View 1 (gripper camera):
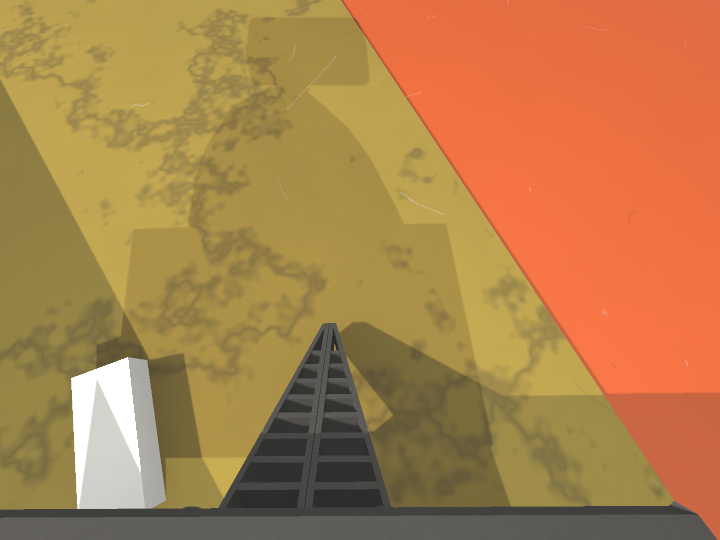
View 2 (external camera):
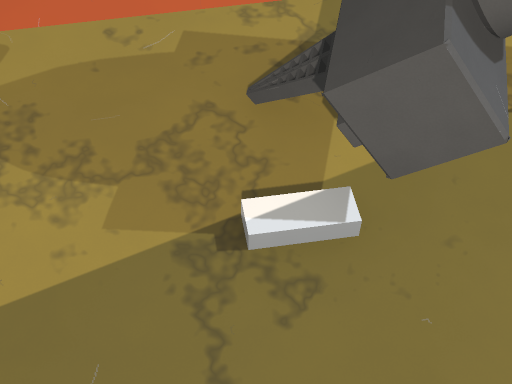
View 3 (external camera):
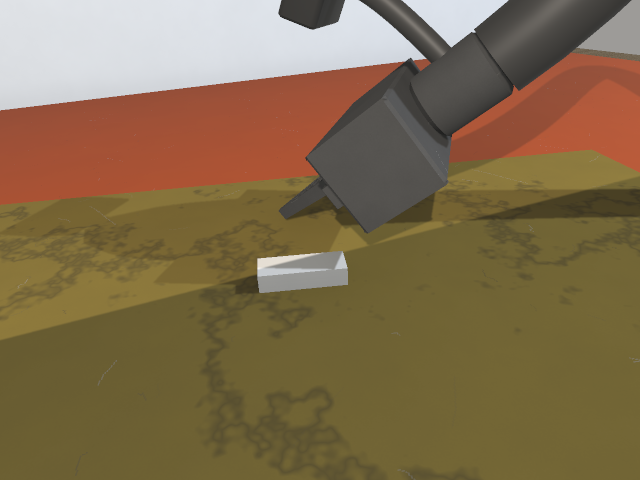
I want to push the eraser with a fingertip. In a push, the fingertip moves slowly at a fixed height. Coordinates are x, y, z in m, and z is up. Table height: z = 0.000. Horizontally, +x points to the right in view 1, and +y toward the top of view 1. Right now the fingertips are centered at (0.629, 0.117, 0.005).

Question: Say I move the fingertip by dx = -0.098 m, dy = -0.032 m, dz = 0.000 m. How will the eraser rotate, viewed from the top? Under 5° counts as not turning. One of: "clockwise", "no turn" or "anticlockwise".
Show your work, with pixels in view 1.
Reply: The push goes from (330, 330) to (67, 417).
In view 1, it goes mostly left.
The center of mass is at (117, 438).
The push's line passes above the center of mass.
Pushing left, above the center of mass, turns it counterclockwise.
Answer: anticlockwise

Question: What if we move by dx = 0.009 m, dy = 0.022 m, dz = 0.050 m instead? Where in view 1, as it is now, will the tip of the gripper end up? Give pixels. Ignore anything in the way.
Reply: (344, 219)
